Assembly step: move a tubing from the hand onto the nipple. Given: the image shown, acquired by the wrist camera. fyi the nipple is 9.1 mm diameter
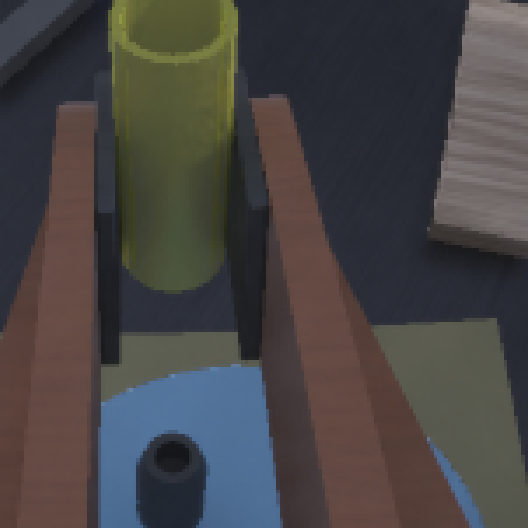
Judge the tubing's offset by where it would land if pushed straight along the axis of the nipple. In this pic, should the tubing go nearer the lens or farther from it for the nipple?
Nearer
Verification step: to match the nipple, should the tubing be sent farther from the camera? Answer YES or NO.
NO
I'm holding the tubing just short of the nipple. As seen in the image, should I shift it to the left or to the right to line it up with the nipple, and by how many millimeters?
To the right, 1 mm
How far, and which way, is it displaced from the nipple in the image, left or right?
1 mm left
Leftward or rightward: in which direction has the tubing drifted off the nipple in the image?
Leftward
